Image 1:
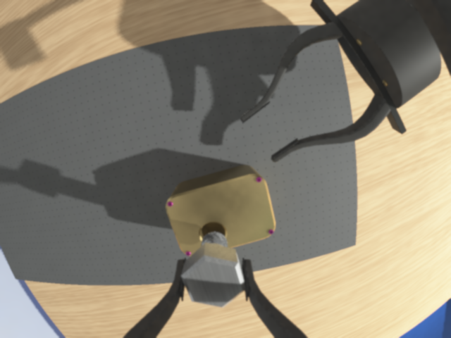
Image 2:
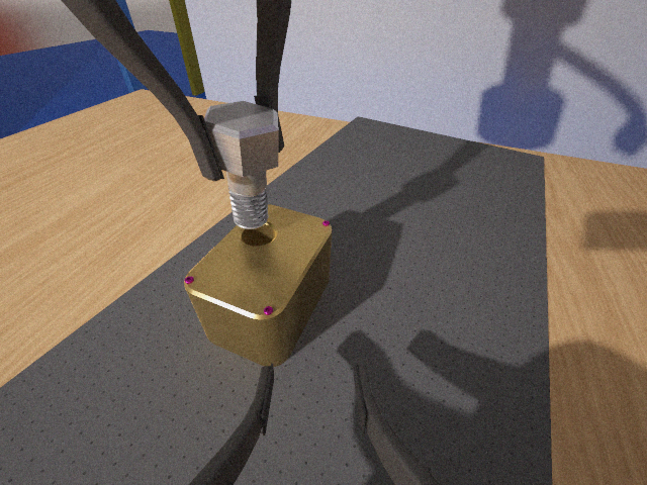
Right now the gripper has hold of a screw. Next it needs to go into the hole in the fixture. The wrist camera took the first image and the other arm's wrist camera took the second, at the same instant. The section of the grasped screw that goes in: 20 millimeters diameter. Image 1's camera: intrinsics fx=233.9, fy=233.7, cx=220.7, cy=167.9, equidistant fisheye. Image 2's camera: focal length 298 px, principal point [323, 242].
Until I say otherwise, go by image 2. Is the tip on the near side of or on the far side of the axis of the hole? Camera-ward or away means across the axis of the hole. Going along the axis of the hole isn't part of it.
far side
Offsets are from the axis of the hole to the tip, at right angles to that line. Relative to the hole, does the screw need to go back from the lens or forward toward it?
Forward toward the lens, 2.1 mm.
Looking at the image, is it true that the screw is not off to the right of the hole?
Yes
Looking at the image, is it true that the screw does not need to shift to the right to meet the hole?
No
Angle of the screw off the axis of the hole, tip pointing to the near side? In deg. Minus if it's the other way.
-4
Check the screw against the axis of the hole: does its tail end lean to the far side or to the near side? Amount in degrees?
4° to the near side
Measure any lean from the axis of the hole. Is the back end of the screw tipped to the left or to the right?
right
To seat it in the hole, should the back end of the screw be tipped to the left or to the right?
left
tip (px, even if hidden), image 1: [214, 243]
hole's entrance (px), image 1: [212, 234]
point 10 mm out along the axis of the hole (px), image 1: [212, 239]
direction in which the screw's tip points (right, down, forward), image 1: [-0.02, -0.07, 1.00]
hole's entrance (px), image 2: [258, 233]
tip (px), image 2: [250, 218]
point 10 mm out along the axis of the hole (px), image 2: [256, 219]
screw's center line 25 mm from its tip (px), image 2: [247, 182]
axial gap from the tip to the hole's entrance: 9.7 mm
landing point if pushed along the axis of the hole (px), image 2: [253, 231]
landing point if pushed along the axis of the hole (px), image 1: [214, 237]
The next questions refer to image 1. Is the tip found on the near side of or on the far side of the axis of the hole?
far side
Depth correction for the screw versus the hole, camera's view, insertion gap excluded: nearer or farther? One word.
nearer
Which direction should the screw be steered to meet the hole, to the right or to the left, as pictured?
It should be steered to the left.
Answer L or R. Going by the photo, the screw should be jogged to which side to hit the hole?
L
